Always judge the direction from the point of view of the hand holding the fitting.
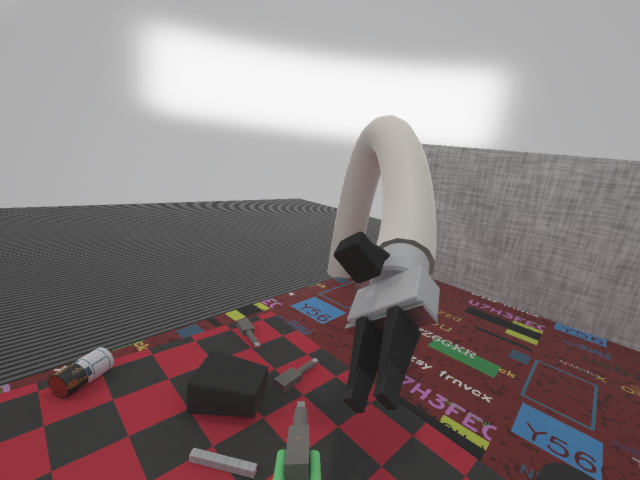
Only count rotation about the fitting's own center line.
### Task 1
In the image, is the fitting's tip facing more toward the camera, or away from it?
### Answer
away
